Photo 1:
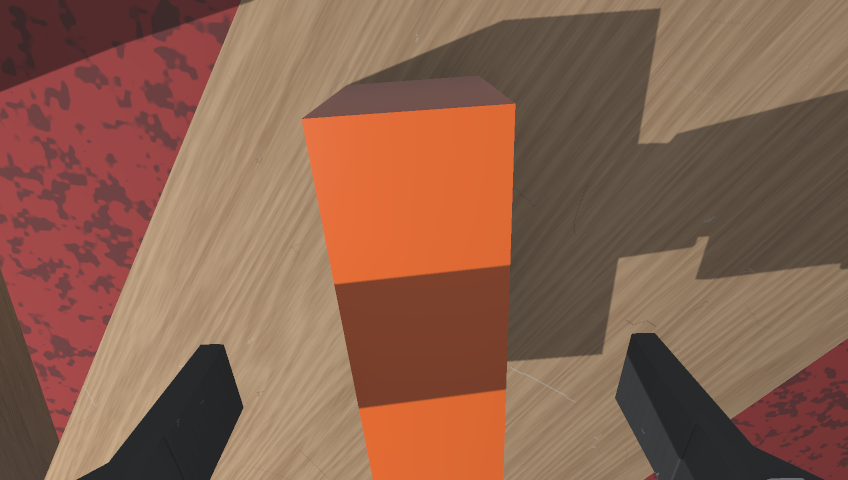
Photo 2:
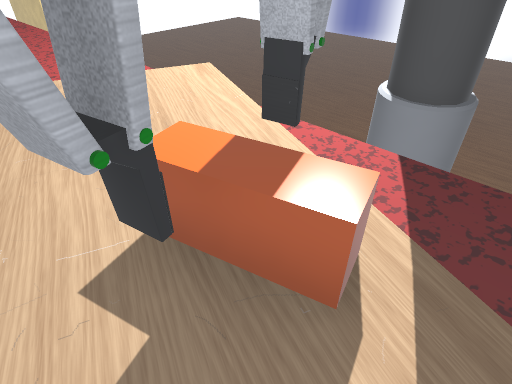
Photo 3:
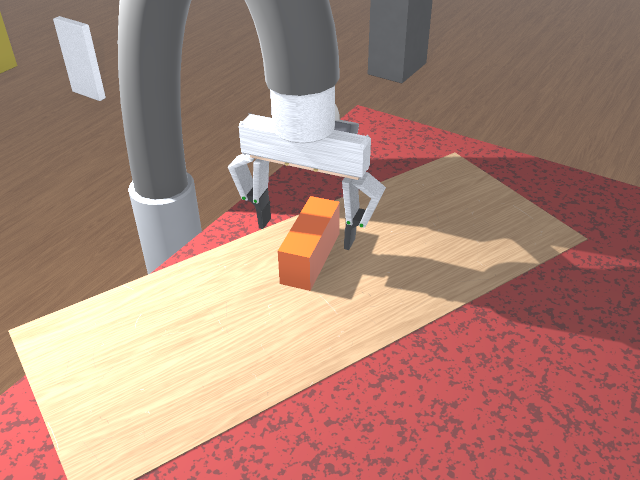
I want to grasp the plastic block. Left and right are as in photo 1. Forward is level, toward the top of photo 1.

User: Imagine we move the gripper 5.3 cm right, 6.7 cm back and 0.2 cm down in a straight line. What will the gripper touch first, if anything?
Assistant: The plastic block
